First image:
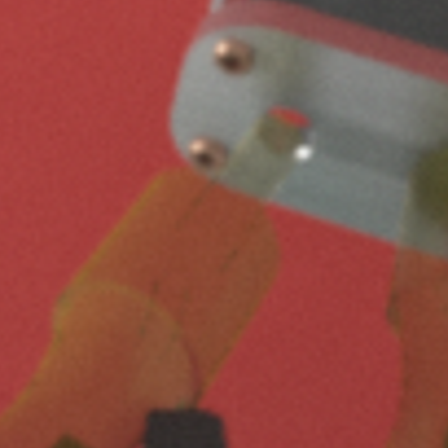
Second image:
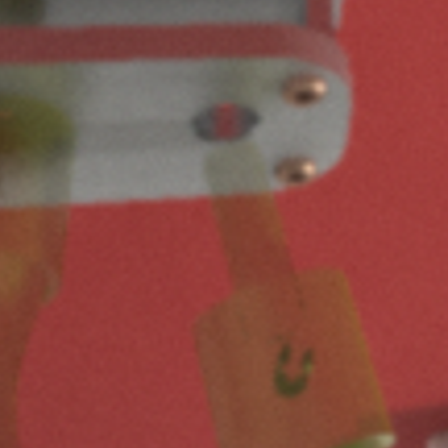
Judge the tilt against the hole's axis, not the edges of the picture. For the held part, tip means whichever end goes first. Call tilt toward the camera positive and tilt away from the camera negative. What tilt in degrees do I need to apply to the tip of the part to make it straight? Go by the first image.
+8°
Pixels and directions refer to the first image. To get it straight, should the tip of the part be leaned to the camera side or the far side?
Lean it 8° to the camera side.
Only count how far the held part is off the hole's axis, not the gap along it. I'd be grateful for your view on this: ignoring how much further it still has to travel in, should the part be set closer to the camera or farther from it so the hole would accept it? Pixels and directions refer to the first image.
farther
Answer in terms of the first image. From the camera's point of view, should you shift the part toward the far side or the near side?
The far side
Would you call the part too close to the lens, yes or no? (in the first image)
Yes
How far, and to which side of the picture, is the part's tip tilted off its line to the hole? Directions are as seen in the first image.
14° to the right
